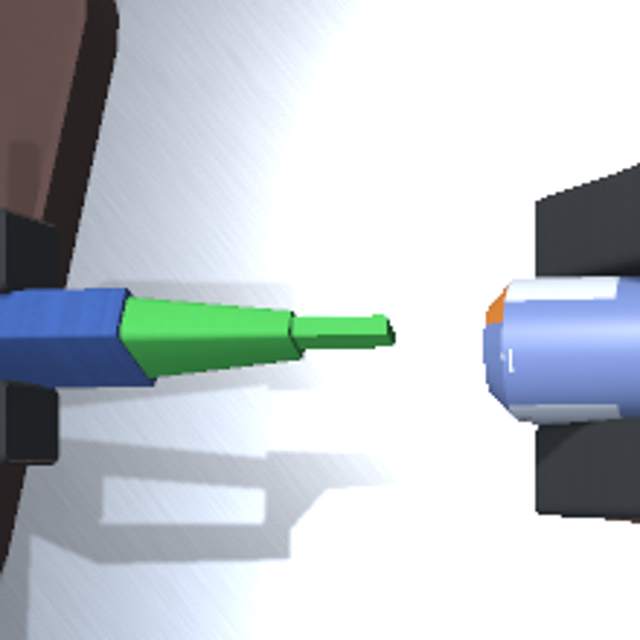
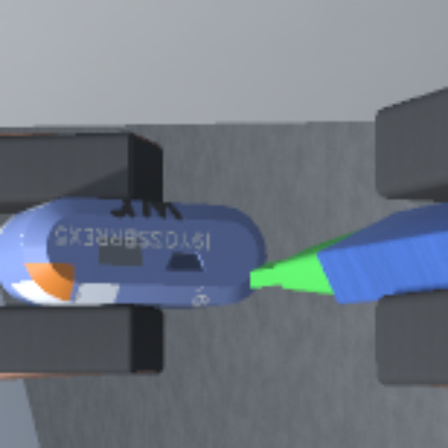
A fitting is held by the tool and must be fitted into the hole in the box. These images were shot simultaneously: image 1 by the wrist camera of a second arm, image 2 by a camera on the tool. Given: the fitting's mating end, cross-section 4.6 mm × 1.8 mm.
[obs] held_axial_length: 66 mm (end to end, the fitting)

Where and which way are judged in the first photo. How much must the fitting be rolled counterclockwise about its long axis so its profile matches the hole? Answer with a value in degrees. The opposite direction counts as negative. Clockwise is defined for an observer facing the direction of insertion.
-27
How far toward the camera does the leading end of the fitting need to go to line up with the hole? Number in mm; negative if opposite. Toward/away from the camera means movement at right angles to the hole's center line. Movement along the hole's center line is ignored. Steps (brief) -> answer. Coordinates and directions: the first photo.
The first photo: tip at (391, 333), hole at (522, 350)
The second photo: tip at (261, 273), hole at (185, 261)
Let g be the gap along the axis, d the offset away from the first photo's camera, and s the offset downward in the first photo
s ≈ -2.0 mm
In the first photo it looks 13.8 mm out along the axis: 0.98 g - 0.2 d = 13.8
In the second photo it looks 8.7 mm out along the axis: 0.37 g + 0.89 d + 0.27 s = 8.7
Solving: g = 14.9 mm, d = 4.2 mm
=> 4.2
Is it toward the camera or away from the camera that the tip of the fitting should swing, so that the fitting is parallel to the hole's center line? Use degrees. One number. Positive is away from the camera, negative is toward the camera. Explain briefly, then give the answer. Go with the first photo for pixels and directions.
Tip at (391, 333)
30 mm back along its center line: (125, 338)
If it were straight, that would be at (125, 338)
The difference has a component of 0.0 px toward the camera
At about 3.98 px/mm, that's 0.0 / 3.98 = 0.0 mm
Its rear end leans asin(0.0 / 30) = 0° that way
=> 0
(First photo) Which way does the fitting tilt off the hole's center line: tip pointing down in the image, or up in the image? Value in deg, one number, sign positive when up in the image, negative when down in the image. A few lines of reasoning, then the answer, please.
Tip at (391, 333)
30 mm back along its center line: (125, 338)
If it were straight, that would be at (125, 338)
The difference has a component of 0.0 px down in the image
At about 9.24 px/mm, that's 0.0 / 9.24 = 0.0 mm
Its rear end leans asin(0.0 / 30) = 0° that way
=> 0
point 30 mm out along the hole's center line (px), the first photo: (241, 355)
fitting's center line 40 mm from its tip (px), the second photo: (424, 249)
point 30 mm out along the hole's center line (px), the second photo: (283, 243)
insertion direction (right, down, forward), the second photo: [-0.48, 0.00, 0.88]
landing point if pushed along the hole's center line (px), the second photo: (215, 280)
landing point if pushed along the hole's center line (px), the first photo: (529, 331)
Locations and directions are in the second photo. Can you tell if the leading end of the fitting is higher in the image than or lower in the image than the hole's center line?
lower
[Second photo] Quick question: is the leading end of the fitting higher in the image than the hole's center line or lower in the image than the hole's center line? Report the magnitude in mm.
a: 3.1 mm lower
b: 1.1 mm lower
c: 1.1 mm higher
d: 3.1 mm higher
a
